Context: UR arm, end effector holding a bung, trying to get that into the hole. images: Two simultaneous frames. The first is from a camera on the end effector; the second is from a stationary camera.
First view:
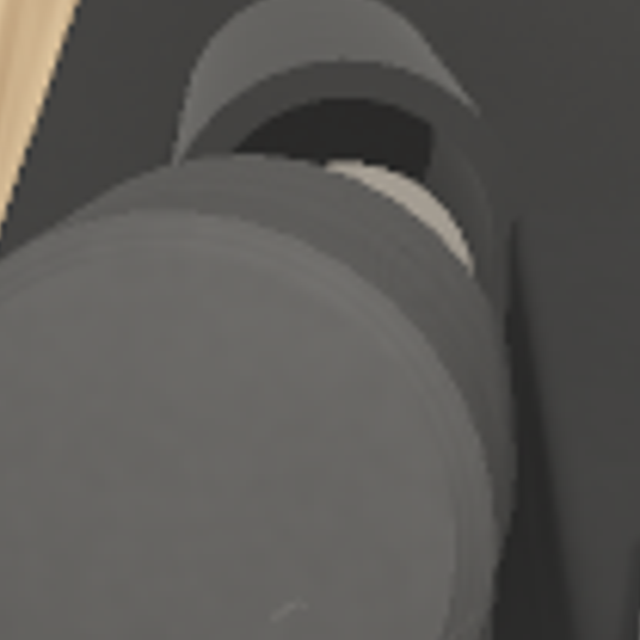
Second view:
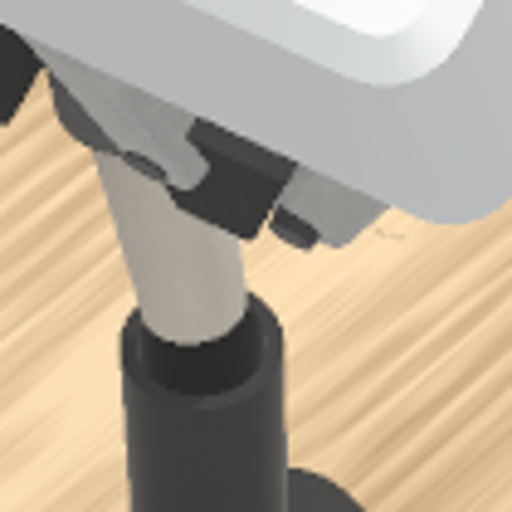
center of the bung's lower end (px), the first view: (348, 288)
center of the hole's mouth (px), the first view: (345, 245)
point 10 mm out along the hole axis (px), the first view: (353, 280)
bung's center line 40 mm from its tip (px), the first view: (197, 498)
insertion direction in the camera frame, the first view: [0.00, -0.08, 1.00]
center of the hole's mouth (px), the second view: (201, 343)
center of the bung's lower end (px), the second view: (194, 304)
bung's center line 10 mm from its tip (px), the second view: (179, 233)
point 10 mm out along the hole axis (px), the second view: (198, 280)
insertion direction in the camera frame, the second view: [-0.03, 0.59, 0.80]
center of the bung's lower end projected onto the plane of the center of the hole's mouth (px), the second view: (196, 348)
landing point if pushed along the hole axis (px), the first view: (342, 262)
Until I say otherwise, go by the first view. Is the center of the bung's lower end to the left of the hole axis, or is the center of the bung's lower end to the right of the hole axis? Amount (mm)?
left, 0.1 mm
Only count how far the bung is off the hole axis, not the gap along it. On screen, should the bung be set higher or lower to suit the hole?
higher
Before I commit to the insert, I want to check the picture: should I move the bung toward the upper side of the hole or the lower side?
Move it toward the upper side in the picture.
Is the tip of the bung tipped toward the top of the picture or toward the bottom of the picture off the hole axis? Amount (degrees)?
0°
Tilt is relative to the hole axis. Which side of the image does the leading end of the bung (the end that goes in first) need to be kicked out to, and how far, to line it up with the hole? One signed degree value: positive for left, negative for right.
8°
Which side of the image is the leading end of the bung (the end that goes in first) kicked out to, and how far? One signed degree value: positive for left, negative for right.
-8°
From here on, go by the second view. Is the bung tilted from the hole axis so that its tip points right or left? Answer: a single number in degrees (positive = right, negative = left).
7
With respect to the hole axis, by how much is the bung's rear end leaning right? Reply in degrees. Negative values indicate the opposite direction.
-7
